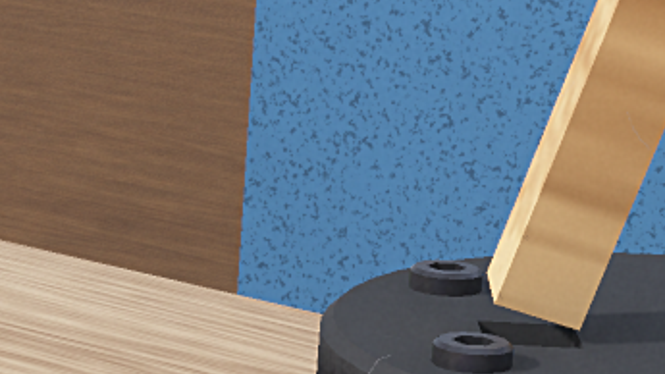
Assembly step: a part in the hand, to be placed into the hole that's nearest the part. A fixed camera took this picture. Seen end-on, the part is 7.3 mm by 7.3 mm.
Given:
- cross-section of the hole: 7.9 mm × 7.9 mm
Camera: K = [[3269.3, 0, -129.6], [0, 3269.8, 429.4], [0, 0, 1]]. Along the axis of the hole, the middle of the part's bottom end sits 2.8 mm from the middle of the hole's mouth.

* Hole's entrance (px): (529, 334)
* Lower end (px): (532, 301)
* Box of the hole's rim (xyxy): [477, 320, 584, 348]
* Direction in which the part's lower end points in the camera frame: [-0.29, 0.87, 0.40]
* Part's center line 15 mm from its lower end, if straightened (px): (548, 120)
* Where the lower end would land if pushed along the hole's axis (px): (529, 334)
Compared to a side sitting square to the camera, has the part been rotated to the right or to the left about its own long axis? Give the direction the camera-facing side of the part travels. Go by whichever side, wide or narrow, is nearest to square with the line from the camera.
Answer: Right
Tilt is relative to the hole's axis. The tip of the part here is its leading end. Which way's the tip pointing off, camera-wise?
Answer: Away from the camera.
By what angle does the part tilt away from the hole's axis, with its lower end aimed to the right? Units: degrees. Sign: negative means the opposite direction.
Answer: -16.3
